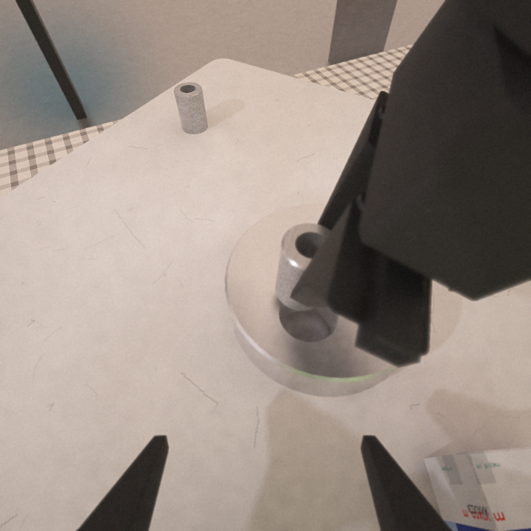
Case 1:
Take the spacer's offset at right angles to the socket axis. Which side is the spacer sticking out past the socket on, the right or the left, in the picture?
left
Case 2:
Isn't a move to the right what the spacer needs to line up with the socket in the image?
Yes
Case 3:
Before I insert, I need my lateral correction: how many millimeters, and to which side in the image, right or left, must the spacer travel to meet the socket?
5.7 mm, right
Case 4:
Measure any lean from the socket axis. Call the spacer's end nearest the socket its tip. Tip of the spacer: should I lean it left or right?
Right.
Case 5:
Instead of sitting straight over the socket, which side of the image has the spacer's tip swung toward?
Left
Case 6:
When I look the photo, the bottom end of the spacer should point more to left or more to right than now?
right
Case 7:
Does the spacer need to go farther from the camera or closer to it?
Closer to the camera, by 7.5 mm.
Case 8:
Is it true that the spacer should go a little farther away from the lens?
No
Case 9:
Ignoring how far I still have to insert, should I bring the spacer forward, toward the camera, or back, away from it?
I should bring it forward.
